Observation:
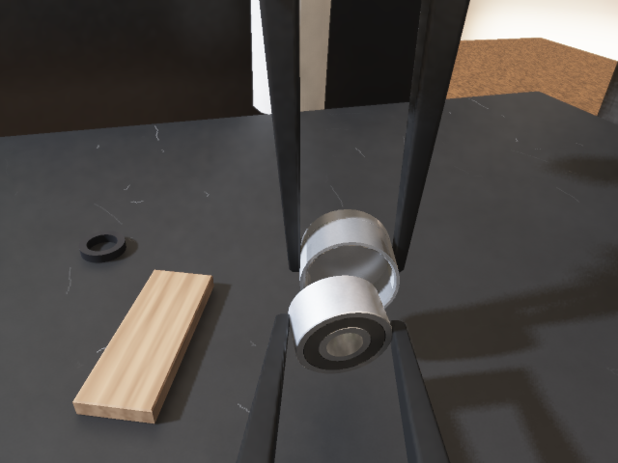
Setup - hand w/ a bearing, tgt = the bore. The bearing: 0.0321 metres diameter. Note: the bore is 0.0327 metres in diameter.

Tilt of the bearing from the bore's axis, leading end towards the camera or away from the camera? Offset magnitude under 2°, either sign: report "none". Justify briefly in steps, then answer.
If it were straight, the bearing would be seen about 41° from end-on
It's seen about 51° from end-on
Its tail end leans 51 - 41 = 10° away from the camera, so its leading end points towards the camera
Answer: towards

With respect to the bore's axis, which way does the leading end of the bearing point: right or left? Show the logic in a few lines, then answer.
Leading end at (333, 308)
10 mm back along its center line: (340, 331)
If it were straight, that would be at (335, 328)
The difference has a component of 5.1 px right
At about 3.04 px/mm, that's 5.1 / 3.04 = 1.7 mm
Its tail end leans asin(1.7 / 10) = 10° that way, so its leading end points left
Answer: left
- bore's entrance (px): (349, 284)
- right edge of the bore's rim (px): (394, 280)
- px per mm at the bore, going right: 2.7
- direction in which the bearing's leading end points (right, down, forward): [-0.19, -0.64, 0.74]
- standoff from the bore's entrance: 13.0 mm
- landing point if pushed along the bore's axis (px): (332, 285)
